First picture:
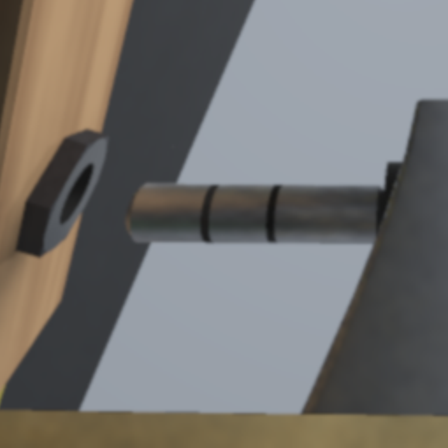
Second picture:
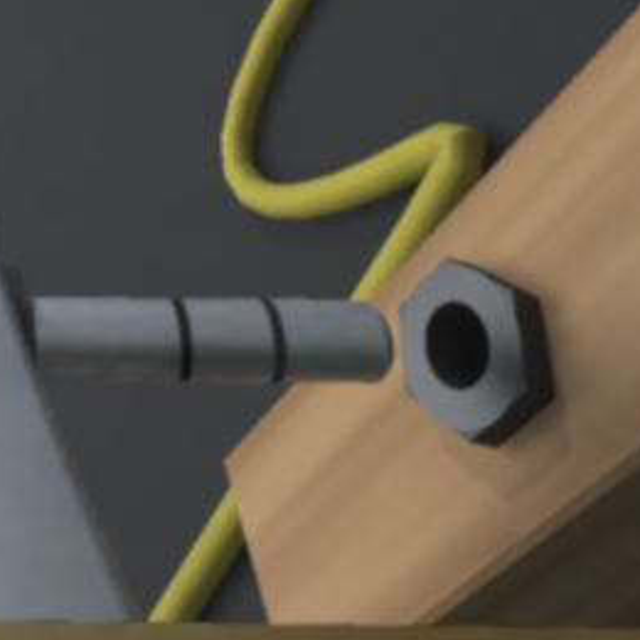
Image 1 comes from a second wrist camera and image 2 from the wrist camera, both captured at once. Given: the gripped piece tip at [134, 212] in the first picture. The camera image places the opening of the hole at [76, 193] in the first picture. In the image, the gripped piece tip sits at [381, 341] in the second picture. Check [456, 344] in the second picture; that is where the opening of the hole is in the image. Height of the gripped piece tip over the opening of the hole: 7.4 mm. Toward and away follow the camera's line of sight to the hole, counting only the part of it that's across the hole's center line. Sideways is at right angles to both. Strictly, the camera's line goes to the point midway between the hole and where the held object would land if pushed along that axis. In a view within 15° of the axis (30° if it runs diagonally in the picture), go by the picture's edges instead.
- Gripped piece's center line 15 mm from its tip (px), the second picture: [201, 339]
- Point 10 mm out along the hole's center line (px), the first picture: [157, 218]
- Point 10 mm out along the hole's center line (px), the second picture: [355, 319]
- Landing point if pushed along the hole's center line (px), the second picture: [455, 359]
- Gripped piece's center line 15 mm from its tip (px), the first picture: [260, 213]
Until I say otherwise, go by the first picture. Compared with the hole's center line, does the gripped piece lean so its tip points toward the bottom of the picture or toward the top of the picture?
Down
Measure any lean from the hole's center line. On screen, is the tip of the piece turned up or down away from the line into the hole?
down
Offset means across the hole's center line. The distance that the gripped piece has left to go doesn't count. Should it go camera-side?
No.
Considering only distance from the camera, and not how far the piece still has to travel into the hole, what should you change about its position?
Move it farther from the camera
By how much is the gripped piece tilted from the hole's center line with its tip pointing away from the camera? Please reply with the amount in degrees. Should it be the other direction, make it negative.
+15
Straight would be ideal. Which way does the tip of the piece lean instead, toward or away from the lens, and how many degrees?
Away from the lens, 15°
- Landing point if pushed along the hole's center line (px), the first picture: [73, 193]
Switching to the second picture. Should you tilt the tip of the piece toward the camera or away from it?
away
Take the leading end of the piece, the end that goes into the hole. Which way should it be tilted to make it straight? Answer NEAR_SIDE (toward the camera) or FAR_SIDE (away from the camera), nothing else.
FAR_SIDE
